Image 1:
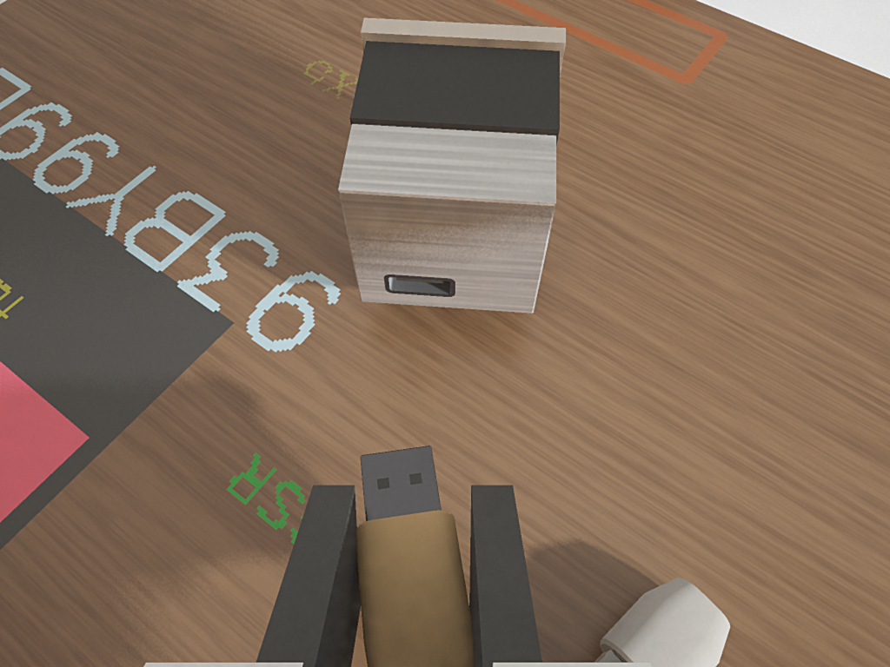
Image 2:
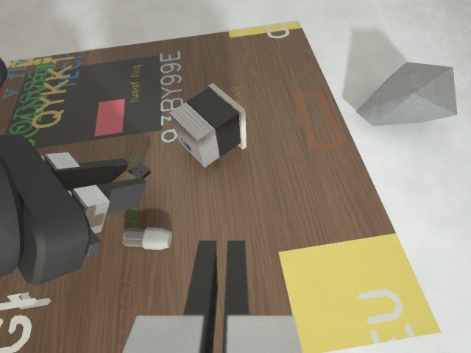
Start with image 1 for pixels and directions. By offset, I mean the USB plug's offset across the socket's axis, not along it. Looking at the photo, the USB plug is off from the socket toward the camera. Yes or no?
Yes
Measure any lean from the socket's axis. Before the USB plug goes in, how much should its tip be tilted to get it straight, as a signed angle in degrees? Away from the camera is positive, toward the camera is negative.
-8°
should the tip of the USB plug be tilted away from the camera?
no
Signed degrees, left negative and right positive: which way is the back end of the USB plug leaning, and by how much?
+13°
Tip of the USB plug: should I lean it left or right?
Right.
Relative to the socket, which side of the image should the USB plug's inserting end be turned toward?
Right
